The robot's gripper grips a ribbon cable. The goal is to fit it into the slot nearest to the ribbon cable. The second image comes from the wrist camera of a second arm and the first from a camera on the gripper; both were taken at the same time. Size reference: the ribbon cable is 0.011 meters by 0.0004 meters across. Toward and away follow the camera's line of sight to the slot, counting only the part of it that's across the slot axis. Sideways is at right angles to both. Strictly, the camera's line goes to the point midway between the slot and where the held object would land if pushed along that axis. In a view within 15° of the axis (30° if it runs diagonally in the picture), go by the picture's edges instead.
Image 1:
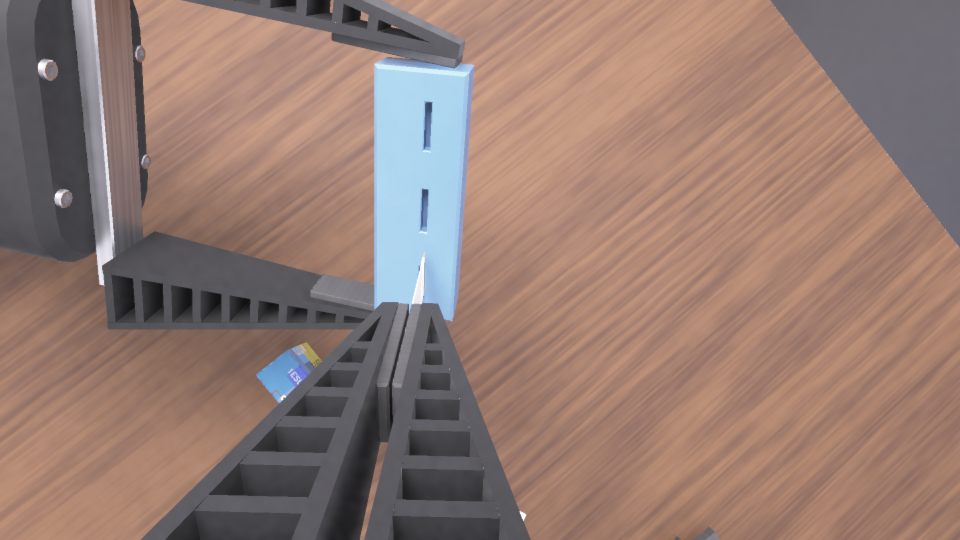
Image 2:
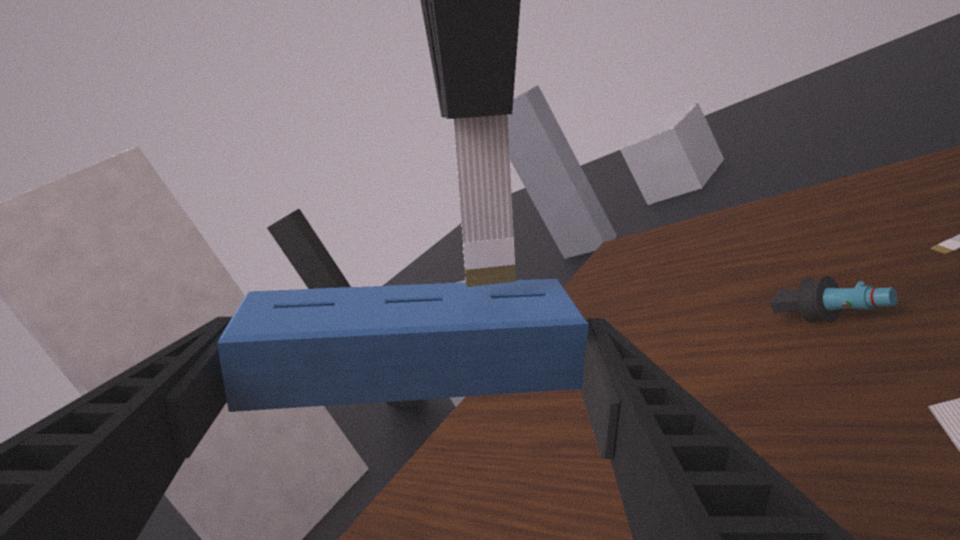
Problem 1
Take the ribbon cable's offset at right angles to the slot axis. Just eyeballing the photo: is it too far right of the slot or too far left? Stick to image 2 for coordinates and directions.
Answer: It's too far left.
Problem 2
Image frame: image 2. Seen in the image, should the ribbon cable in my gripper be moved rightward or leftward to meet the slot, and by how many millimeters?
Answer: Rightward, 6.2 mm
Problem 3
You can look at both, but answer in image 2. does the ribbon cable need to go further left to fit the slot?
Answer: no
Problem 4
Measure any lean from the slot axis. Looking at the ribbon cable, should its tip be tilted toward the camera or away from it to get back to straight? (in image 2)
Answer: away
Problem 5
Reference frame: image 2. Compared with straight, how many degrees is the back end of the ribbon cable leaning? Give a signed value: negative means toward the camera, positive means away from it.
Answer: +3°
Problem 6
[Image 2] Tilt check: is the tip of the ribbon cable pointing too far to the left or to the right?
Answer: right
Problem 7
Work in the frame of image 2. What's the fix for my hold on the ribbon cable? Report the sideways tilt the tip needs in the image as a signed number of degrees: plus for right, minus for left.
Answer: -4°
